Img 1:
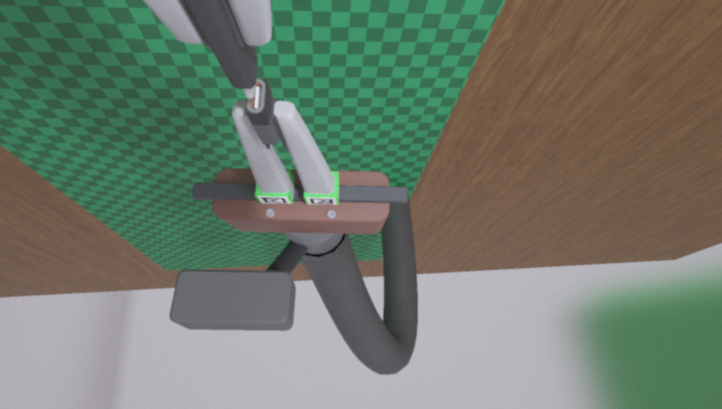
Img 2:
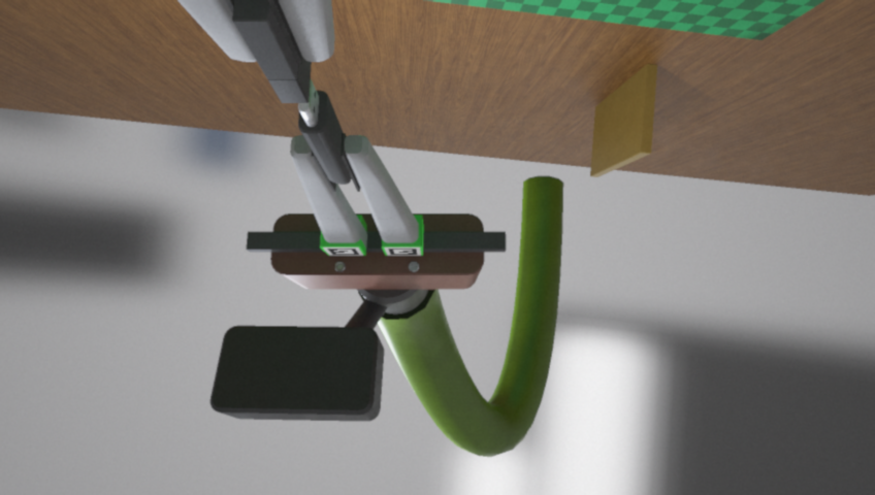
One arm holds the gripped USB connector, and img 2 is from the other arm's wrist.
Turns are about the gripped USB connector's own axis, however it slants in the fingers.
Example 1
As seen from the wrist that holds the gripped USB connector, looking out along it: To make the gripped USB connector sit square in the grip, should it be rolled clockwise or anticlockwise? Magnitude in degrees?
0 deg
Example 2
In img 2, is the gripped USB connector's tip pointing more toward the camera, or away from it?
toward
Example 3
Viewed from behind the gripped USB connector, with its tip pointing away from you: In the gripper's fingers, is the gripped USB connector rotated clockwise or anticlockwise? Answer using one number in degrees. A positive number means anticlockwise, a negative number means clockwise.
0
